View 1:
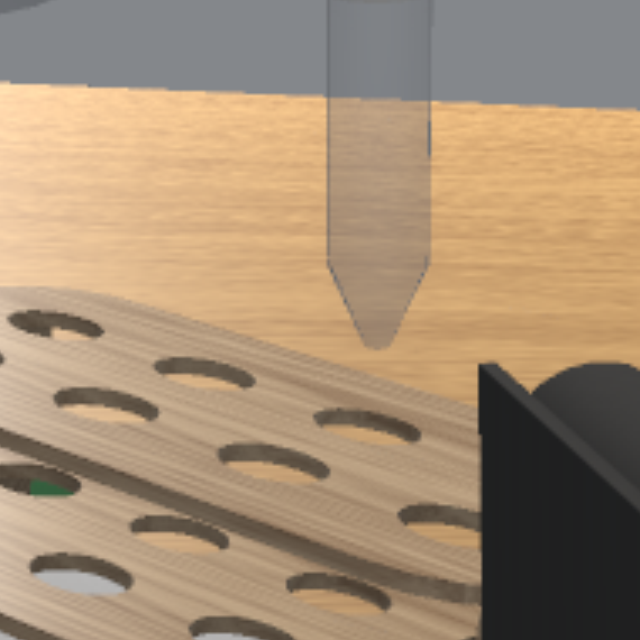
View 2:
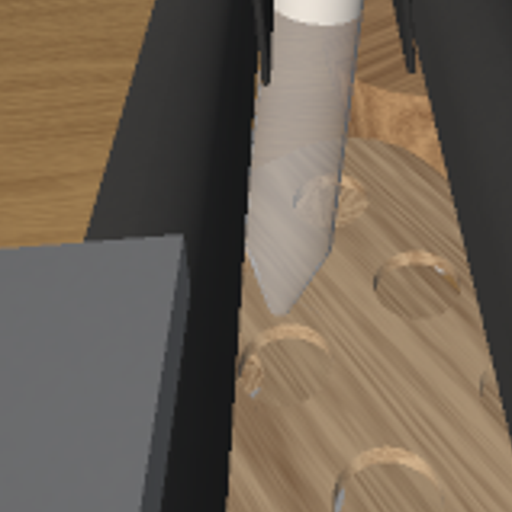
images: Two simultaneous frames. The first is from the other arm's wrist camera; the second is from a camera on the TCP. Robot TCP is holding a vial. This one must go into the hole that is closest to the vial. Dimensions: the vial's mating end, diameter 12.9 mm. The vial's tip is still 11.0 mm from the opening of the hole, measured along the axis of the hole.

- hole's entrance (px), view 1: (367, 426)
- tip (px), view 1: (376, 344)
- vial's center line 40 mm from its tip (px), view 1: (378, 51)
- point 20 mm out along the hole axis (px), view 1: (392, 281)
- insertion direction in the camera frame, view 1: [-0.10, 0.97, 0.23]
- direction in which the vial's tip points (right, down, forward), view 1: [0.08, 0.95, 0.30]
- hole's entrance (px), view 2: (285, 363)
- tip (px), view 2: (279, 306)
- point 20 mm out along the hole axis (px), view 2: (273, 248)
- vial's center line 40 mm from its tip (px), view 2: (309, 55)
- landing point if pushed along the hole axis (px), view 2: (285, 369)
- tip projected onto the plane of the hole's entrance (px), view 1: (363, 423)

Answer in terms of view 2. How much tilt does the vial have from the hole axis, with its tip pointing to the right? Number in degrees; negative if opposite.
-11

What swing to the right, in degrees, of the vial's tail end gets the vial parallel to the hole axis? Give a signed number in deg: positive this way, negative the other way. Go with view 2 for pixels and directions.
-11

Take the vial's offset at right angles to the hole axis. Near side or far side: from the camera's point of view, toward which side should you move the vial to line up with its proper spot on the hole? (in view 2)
Far side

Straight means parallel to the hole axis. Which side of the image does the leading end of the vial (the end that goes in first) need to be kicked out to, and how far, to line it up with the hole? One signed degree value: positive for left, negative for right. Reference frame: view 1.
8°

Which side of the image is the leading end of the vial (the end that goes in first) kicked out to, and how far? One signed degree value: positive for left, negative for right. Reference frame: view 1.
-8°
